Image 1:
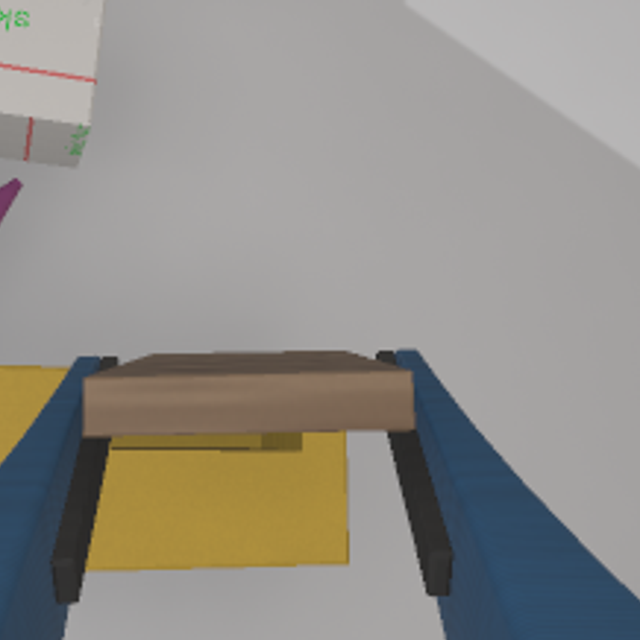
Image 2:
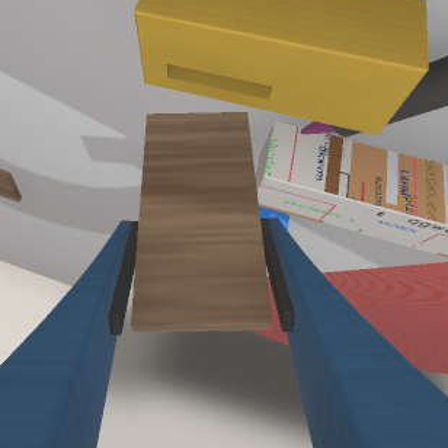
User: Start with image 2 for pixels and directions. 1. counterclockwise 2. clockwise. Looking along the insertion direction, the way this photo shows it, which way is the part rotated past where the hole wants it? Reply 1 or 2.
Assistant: 1

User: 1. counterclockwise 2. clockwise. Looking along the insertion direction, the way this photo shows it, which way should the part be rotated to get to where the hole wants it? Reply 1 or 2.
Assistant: 2

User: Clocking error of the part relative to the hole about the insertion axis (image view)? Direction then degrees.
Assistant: CCW 3 deg

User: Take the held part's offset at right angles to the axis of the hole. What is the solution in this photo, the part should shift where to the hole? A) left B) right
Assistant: B

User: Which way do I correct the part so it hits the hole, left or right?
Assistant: right

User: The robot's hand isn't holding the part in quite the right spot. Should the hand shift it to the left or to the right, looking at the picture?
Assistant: It should shift it to the right.

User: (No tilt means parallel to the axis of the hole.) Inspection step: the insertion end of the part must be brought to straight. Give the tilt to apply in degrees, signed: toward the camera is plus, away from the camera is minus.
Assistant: 9°

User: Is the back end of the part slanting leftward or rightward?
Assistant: It slants rightward.

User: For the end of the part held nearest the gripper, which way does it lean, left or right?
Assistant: right

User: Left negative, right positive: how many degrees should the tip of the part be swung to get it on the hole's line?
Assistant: 14°

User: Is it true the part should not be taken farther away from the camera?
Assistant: Yes
